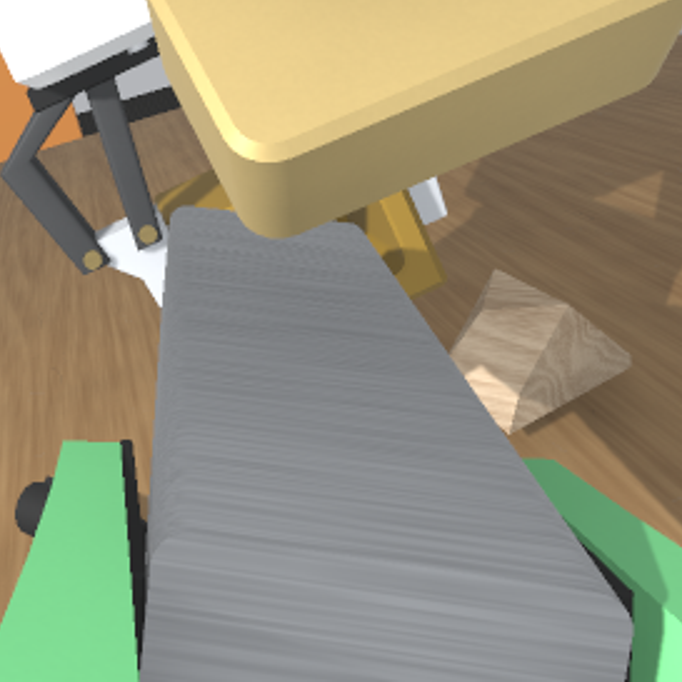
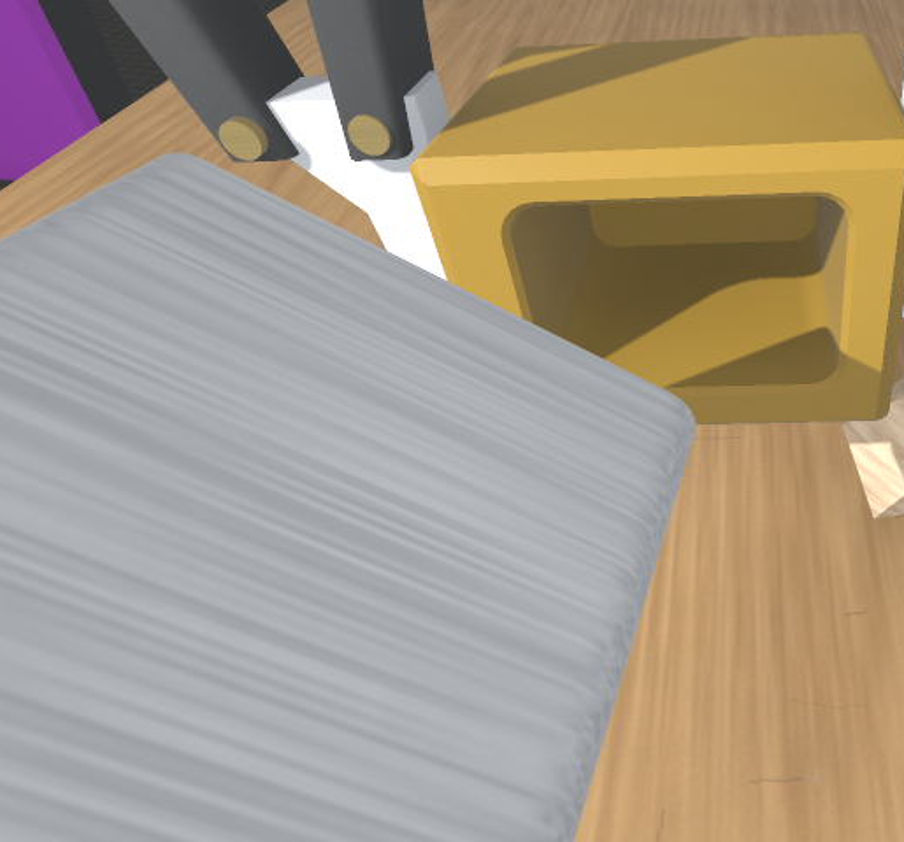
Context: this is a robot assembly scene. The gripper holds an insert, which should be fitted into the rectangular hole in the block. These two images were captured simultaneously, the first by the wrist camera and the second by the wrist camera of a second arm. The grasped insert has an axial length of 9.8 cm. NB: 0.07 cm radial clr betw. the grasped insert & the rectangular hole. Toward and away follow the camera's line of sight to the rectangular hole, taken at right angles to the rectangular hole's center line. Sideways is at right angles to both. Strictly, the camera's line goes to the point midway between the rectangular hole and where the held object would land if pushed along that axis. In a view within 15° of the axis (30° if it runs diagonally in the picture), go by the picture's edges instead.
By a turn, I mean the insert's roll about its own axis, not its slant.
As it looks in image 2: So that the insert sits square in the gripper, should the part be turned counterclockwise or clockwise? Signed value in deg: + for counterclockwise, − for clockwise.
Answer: +2
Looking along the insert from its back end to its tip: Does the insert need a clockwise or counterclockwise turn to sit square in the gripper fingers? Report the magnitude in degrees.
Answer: Counterclockwise, 2°
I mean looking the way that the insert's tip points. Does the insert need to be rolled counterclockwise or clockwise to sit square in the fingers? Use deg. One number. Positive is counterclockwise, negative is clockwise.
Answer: +2
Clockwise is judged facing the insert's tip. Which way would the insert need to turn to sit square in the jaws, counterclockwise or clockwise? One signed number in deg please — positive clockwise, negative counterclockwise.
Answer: +2
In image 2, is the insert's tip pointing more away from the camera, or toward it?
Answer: Away
